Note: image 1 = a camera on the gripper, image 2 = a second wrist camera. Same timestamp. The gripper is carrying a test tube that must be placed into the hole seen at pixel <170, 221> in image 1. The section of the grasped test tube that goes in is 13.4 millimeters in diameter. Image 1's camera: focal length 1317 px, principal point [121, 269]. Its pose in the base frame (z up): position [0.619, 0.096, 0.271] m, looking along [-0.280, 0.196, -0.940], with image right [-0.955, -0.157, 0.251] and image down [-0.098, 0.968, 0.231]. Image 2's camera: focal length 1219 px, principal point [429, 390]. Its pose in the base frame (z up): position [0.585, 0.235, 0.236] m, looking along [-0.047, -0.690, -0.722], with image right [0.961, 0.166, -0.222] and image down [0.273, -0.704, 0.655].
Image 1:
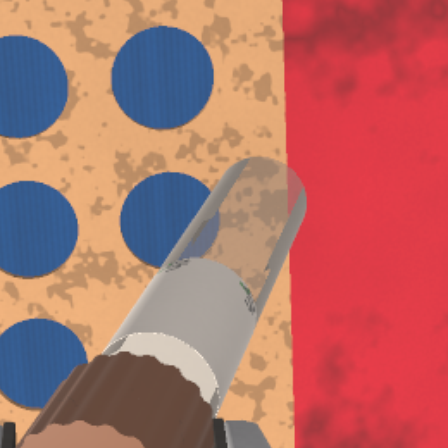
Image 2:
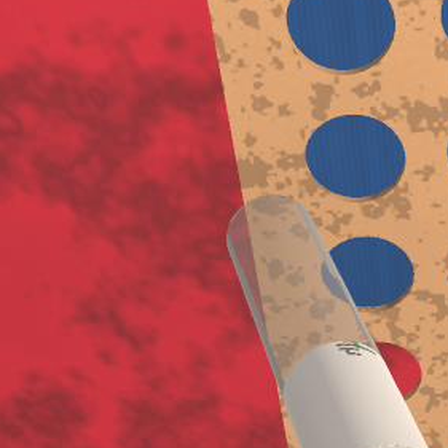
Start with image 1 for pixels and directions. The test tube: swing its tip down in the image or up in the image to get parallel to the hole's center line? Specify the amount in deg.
7 deg down
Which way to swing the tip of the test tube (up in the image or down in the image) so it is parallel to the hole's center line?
Down
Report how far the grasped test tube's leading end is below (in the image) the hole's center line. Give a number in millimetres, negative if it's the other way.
-5.9
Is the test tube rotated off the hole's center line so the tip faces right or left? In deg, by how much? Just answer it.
16 deg right
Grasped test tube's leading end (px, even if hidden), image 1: [262, 198]
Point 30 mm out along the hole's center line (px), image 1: [181, 270]
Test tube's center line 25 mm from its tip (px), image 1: [229, 257]
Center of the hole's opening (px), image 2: [355, 159]
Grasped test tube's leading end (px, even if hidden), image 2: [269, 232]
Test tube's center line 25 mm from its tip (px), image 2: [304, 314]
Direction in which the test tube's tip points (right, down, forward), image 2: [-0.30, -0.54, 0.79]
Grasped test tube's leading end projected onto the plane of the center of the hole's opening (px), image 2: [275, 192]
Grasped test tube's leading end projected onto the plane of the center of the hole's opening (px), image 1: [253, 183]
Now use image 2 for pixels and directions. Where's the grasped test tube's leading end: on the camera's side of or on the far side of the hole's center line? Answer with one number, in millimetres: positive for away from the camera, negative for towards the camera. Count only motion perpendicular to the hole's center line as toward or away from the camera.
7.6
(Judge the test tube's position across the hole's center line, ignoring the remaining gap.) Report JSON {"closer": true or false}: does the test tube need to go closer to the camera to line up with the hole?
{"closer": true}
